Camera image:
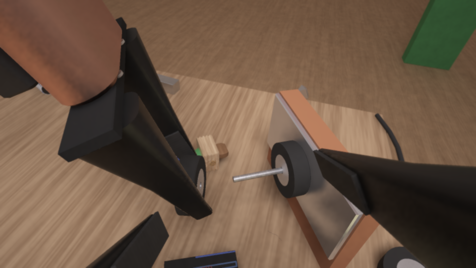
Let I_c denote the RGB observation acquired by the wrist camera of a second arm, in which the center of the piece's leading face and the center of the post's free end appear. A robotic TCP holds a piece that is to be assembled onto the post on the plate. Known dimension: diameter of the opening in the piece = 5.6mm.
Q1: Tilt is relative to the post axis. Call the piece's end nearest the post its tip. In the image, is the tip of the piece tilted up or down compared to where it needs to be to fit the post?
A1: down
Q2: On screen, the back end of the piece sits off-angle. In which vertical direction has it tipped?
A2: Up
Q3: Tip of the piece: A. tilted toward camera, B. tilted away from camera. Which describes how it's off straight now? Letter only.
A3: A
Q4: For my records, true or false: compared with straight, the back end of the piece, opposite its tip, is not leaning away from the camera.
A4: False
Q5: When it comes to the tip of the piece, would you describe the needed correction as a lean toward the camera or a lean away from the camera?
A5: Away
